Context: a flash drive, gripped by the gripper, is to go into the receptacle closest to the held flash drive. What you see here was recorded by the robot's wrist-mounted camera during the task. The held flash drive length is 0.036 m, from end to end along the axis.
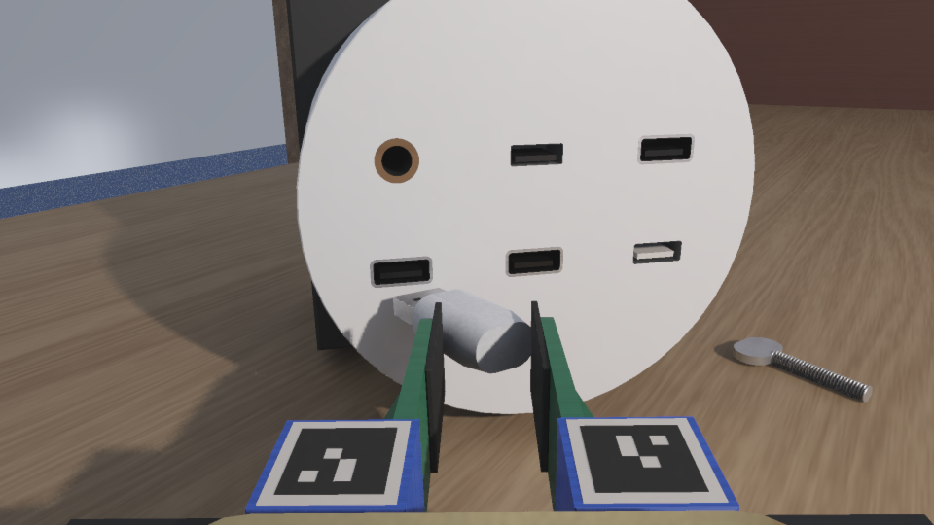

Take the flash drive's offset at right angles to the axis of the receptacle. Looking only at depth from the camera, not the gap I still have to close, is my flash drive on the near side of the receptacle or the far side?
It's on the far side.
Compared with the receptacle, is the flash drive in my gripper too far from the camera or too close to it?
It's too far from the camera.
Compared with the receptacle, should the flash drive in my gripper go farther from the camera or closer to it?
It should go closer to the camera.
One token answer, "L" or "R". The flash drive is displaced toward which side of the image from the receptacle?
R
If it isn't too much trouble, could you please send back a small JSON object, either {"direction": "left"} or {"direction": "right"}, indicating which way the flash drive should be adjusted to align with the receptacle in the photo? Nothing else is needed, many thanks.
{"direction": "left"}
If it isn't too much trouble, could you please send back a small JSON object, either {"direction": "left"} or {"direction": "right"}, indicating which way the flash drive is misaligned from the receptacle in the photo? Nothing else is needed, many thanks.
{"direction": "right"}
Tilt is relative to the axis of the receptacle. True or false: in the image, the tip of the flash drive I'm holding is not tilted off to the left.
False
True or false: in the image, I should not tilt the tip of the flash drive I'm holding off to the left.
True
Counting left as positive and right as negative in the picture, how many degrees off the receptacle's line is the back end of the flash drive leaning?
-20°
